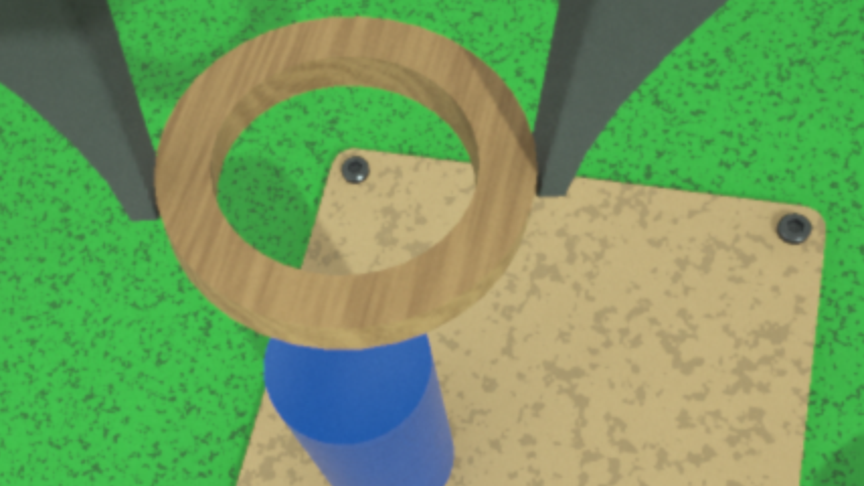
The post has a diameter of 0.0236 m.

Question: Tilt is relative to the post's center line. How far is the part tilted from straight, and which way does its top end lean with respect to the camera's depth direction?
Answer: 2 degrees, top end away from the camera
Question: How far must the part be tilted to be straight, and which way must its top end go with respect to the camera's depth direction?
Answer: 2 degrees, top end toward the camera
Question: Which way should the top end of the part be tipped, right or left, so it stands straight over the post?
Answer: It should be tipped left.
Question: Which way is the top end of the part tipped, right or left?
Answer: It's tipped right.
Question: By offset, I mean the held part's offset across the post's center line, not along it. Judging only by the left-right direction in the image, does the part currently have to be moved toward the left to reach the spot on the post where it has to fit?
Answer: Yes
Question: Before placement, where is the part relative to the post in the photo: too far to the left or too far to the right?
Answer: It's too far to the right.
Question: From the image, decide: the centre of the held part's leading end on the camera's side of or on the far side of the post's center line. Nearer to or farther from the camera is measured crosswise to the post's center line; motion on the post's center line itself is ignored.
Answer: far side
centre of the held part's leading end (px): [345, 186]
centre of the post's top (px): [346, 362]
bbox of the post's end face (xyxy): [264, 285, 431, 444]
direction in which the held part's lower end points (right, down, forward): [0.05, 0.45, 0.89]
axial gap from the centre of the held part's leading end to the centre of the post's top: 31 mm
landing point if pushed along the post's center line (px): [381, 299]
